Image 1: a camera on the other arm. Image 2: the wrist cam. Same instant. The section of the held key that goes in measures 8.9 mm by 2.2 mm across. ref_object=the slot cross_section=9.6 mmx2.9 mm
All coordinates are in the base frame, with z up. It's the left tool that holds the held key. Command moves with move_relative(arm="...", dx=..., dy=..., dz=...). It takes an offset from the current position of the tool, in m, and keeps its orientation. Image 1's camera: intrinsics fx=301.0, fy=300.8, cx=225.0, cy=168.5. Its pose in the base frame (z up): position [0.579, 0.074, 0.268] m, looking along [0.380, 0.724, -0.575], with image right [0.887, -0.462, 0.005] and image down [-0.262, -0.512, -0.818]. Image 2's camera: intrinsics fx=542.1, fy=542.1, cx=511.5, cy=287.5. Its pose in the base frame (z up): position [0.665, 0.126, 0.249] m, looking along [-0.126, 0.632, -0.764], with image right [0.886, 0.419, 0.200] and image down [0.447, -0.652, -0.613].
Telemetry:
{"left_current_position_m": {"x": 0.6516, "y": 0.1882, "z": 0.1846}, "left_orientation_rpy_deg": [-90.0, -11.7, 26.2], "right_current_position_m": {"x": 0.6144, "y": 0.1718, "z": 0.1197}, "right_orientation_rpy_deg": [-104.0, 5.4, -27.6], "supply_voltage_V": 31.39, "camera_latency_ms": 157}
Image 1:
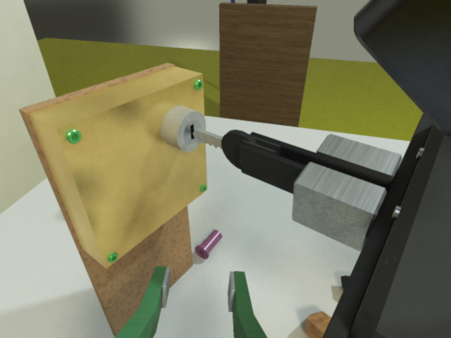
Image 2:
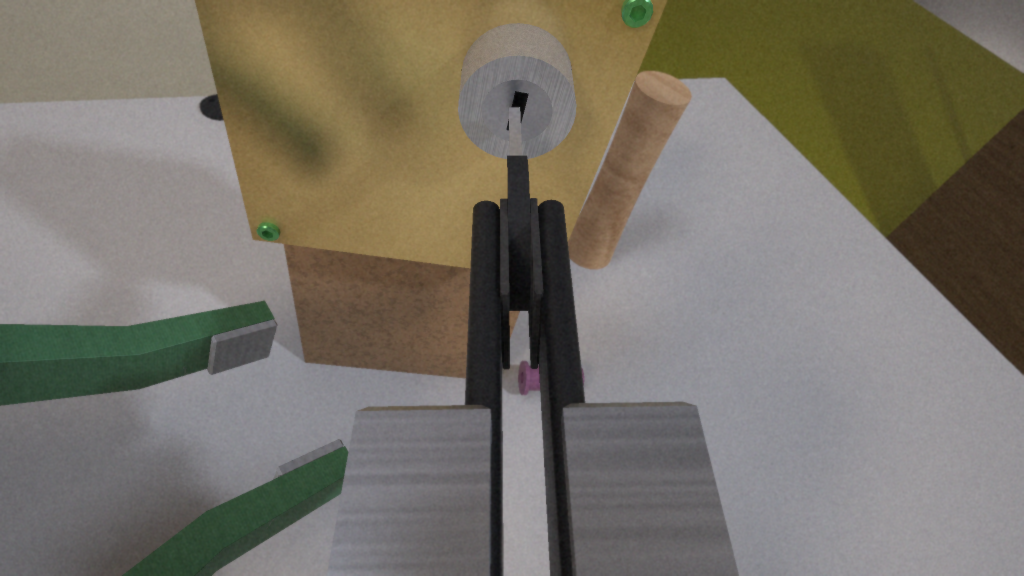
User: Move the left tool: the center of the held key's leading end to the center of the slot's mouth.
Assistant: move_relative(arm="left", dx=-0.0004, dy=0.0023, dz=0.0000)
